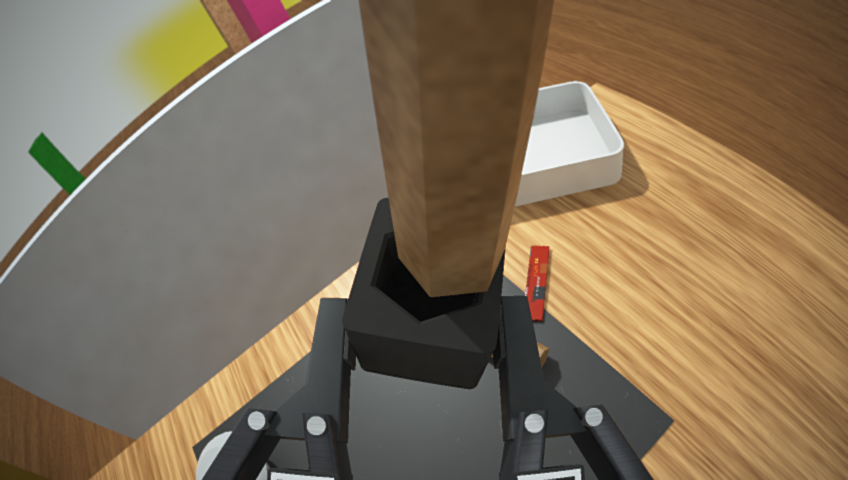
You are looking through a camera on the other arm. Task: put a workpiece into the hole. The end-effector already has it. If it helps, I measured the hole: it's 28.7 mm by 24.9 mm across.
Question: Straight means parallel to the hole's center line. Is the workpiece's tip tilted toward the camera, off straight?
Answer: No.
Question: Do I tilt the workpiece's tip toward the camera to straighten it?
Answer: Yes.
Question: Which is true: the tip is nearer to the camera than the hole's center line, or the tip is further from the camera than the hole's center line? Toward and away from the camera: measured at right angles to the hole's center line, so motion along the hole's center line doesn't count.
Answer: Further
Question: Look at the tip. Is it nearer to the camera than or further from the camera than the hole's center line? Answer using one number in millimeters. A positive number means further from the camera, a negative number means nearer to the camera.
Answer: 4
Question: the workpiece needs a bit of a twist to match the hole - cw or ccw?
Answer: ccw
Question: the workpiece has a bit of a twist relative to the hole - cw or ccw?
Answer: cw
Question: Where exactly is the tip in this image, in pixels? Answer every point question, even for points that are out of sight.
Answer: [452, 252]
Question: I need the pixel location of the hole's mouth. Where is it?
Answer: [431, 267]
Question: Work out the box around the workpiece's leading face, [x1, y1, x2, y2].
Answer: [401, 213, 503, 296]
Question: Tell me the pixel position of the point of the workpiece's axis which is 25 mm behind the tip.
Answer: [455, 185]
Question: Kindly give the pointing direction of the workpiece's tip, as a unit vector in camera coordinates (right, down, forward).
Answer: [0.03, 0.54, 0.84]
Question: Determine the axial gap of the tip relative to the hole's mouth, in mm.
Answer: 1
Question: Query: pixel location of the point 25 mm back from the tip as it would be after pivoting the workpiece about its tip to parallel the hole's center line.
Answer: [460, 183]
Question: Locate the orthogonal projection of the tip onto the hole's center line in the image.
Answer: [431, 264]
